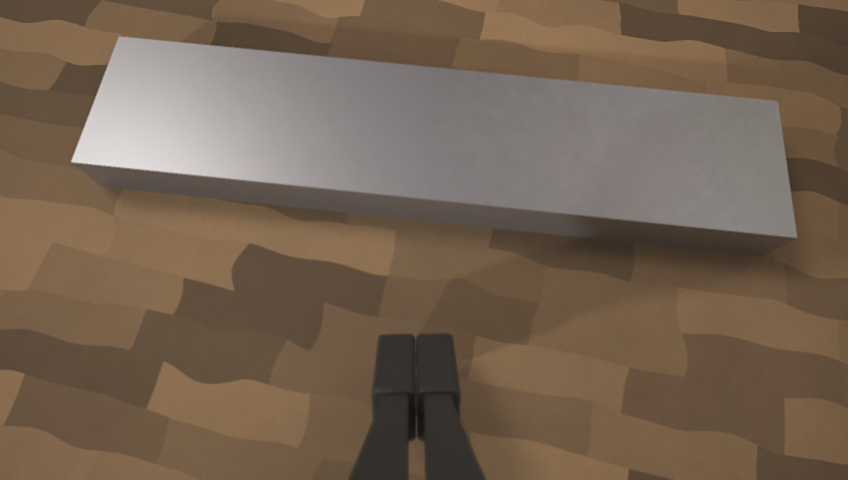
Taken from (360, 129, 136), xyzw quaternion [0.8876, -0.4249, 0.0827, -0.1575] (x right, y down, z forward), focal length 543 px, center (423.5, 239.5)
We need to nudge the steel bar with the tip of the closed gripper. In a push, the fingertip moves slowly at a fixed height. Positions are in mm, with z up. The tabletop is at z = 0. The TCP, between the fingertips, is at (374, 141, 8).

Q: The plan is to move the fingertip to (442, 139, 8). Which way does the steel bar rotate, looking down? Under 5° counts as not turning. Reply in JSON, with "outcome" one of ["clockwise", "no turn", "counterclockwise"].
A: {"outcome": "counterclockwise"}

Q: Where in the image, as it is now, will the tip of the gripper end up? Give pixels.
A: (579, 160)
